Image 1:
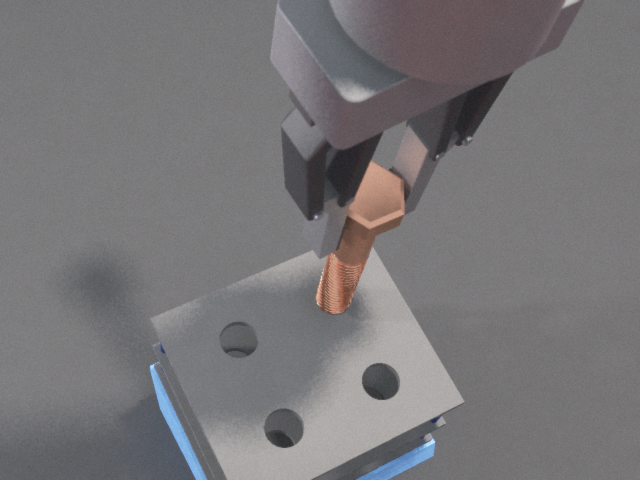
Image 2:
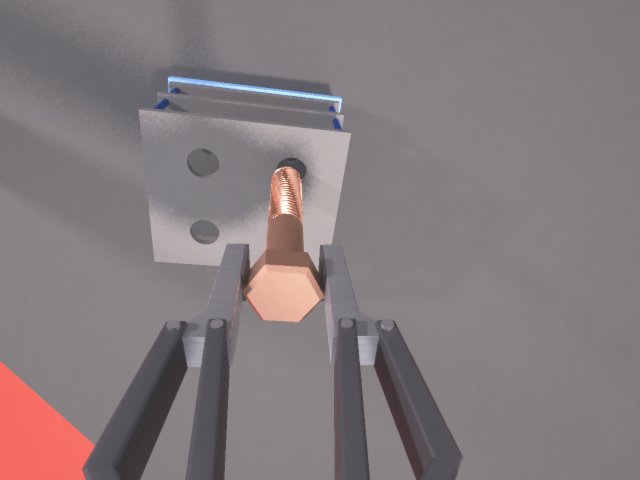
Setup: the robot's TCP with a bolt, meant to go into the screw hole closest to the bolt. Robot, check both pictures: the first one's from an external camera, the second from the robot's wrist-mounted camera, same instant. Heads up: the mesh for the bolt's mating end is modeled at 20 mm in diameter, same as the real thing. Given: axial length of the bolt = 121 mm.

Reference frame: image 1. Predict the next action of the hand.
Shift the bolt 4.2 mm farther from the camera. Then push it straight in.
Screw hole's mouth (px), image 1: (334,297)
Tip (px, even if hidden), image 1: (332,298)
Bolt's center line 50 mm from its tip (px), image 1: (346,259)
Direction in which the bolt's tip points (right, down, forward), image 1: [-0.13, 0.45, 0.88]
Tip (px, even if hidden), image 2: (286,179)
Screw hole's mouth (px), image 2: (291,172)
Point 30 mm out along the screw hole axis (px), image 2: (291,191)
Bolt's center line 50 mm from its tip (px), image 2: (285,216)
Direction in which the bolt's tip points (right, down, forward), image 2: [-0.06, -0.54, 0.84]
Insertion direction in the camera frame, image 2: [-0.06, -0.54, 0.84]
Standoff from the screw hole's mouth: 7.3 mm
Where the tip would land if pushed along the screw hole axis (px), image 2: (286,175)
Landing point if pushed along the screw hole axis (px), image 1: (331,303)
